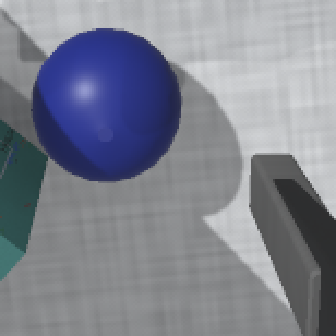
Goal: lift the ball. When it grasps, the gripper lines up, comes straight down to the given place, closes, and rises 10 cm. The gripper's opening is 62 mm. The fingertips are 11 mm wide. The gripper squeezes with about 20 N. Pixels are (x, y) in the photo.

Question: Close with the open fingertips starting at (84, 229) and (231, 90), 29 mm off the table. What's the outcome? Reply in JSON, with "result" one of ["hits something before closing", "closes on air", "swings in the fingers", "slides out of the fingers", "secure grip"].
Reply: {"result": "slides out of the fingers"}
